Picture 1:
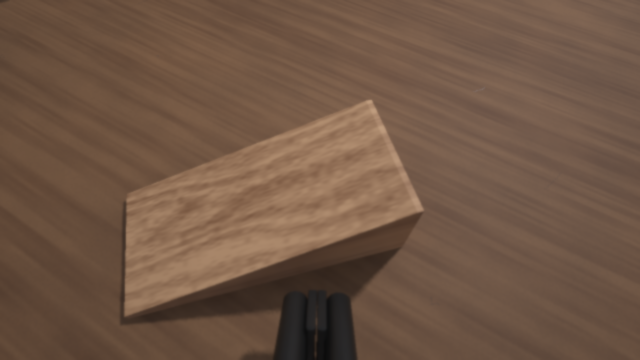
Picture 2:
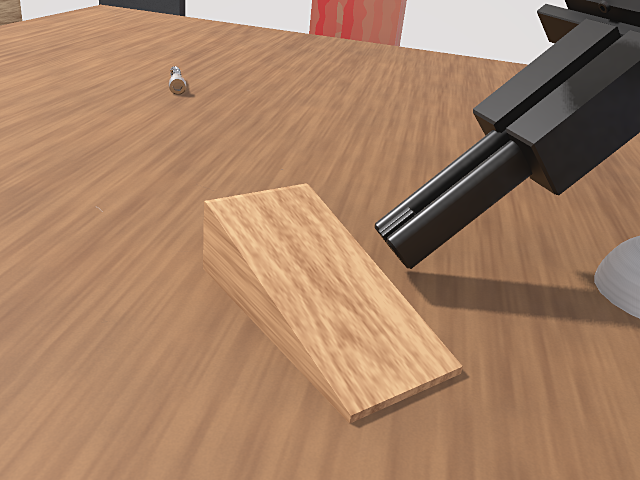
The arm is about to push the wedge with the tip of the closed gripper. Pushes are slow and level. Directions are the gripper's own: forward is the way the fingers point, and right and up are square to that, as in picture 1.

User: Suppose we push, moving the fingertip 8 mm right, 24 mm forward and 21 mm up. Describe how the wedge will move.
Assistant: It slides, and turns counterclockwise by about 20° (seen from above).

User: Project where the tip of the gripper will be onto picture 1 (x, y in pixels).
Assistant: [344, 215]

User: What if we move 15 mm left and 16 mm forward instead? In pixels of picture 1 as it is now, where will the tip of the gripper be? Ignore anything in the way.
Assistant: [273, 281]
